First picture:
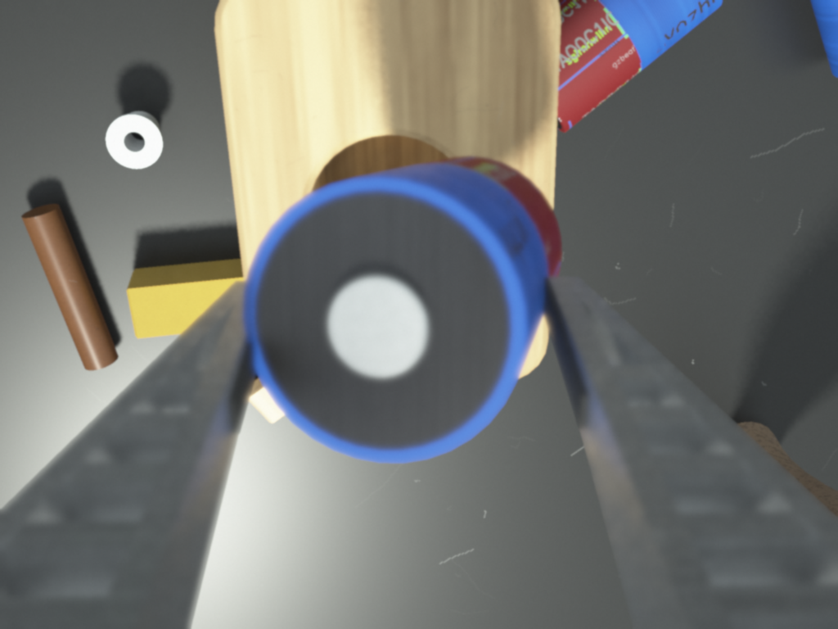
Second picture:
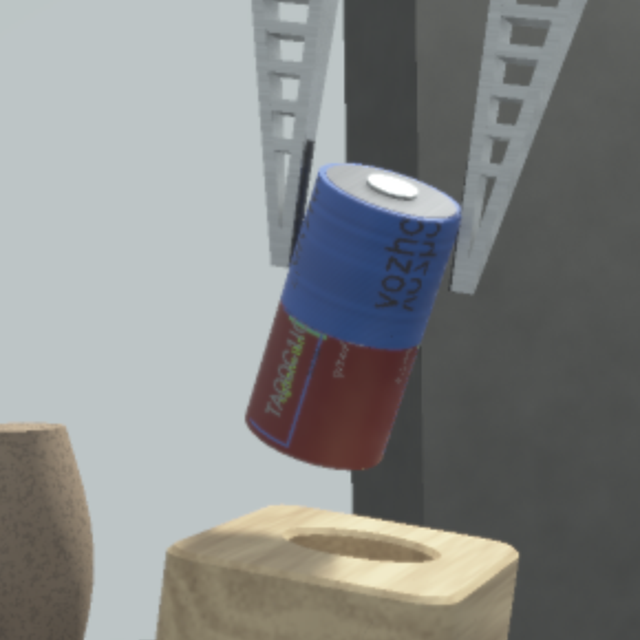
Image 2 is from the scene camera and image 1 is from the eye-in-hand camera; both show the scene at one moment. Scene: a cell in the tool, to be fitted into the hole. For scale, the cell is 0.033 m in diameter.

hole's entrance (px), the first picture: (390,219)
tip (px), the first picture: (468,250)
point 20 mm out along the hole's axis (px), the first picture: (389,254)
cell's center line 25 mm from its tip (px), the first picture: (441,272)
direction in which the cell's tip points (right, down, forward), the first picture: [0.22, -0.21, 0.95]
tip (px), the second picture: (313,436)
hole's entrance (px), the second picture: (361,544)
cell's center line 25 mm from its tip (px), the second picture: (344,338)
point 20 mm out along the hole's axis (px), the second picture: (372,458)
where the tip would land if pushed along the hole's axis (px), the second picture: (300,534)
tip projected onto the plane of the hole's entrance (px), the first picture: (461,210)
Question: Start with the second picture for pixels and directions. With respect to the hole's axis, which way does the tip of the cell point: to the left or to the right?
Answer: left
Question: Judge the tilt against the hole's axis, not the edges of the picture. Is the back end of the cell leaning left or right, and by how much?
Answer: Right, 10°
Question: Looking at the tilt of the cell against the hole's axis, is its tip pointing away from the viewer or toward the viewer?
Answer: away
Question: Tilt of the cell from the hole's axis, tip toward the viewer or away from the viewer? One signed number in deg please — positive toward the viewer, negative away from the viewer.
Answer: -16
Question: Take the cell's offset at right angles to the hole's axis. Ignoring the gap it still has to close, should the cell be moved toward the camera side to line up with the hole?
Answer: Yes
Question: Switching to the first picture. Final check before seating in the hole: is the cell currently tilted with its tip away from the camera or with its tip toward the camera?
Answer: It is tilted with its tip 13° away from the camera.
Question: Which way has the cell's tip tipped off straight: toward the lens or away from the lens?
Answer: Away from the lens, by 13°.
